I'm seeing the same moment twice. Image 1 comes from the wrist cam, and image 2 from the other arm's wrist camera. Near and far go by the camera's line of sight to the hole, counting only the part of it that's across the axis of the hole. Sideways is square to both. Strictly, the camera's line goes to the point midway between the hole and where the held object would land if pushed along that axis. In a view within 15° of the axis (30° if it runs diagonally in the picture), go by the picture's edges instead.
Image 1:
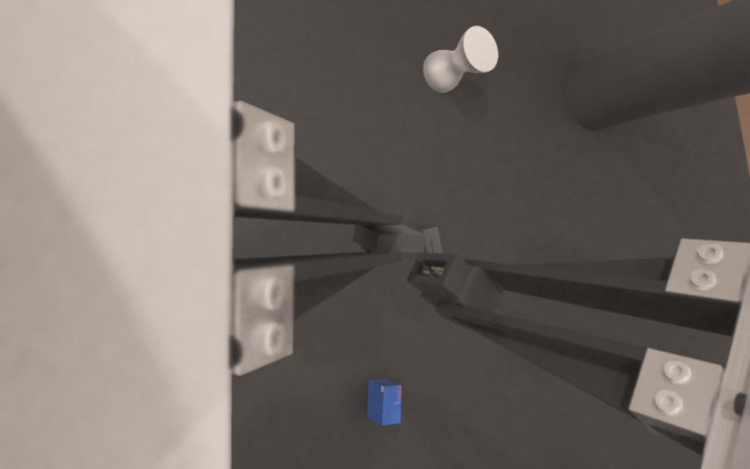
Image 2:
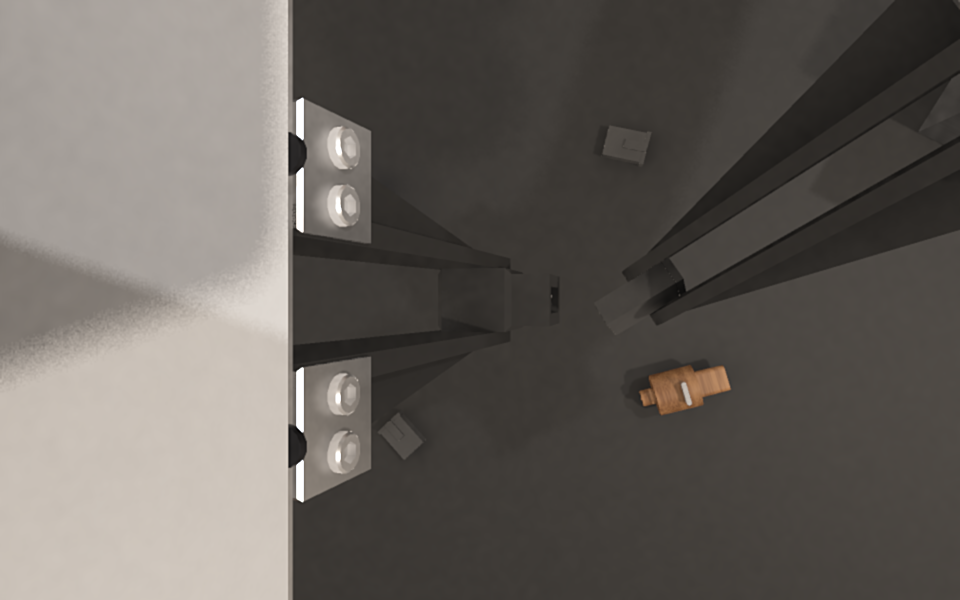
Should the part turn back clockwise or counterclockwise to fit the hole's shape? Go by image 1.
counterclockwise
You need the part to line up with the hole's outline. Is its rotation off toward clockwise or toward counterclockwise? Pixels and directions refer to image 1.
It's off toward clockwise.
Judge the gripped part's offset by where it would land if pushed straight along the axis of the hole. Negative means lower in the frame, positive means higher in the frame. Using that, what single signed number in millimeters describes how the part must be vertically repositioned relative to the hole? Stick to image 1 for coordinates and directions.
-4.9 mm
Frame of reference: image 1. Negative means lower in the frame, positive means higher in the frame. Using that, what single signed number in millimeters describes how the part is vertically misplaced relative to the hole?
+4.9 mm
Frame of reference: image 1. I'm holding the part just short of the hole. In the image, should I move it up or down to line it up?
down
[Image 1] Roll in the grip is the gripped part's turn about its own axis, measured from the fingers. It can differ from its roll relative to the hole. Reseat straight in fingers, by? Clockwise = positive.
-15°
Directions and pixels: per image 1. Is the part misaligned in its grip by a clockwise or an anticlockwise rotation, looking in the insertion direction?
Clockwise
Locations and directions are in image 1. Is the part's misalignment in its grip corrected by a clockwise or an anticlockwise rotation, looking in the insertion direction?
Anticlockwise
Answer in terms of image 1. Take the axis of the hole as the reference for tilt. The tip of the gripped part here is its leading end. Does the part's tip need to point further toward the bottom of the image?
Yes
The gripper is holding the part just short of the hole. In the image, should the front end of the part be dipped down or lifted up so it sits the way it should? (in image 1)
down
